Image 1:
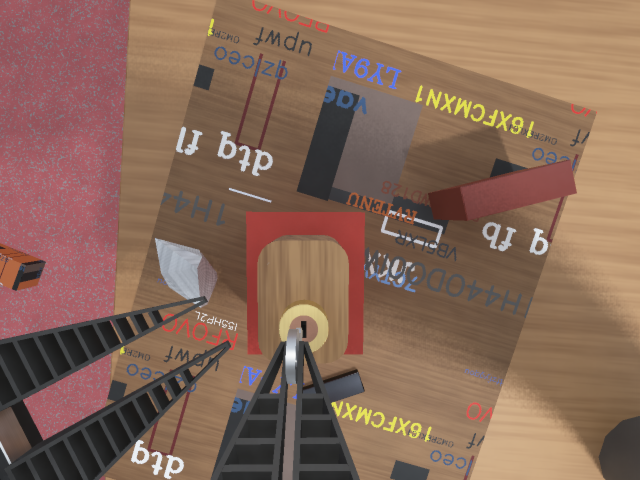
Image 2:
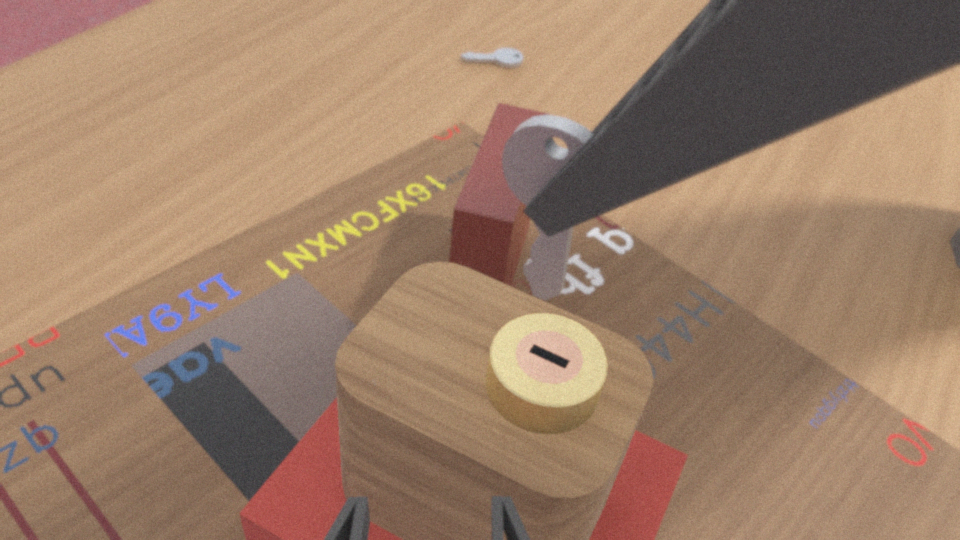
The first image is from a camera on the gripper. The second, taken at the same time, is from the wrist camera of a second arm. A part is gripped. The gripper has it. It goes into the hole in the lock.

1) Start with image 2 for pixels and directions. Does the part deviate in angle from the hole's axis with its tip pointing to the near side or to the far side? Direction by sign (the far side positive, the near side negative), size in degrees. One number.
2

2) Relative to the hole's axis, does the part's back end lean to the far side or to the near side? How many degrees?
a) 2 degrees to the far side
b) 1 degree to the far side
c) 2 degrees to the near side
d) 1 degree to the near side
c

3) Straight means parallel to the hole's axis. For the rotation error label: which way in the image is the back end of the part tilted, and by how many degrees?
Left, 3°

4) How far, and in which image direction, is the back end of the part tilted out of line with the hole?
3° to the left

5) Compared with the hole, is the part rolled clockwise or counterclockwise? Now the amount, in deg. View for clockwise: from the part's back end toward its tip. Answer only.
0 degrees
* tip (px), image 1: (299, 332)
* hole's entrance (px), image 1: (303, 329)
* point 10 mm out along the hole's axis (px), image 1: (303, 336)
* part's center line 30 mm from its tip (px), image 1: (293, 356)
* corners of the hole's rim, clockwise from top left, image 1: (301, 321), (306, 321), (306, 337), (301, 337)
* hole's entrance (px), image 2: (549, 356)
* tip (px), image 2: (541, 294)
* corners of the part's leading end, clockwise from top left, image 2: (538, 288), (549, 292), (544, 300), (533, 295)
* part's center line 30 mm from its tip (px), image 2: (556, 168)
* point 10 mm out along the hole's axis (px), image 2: (557, 324)
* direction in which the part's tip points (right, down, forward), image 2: [-0.03, 0.69, 0.72]
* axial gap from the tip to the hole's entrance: 17.1 mm
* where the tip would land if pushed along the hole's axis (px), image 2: (529, 351)
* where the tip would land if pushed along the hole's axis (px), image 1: (301, 321)

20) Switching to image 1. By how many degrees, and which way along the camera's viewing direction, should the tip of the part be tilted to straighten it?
3° toward the camera

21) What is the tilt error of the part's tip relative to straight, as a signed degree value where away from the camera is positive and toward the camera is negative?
+3°
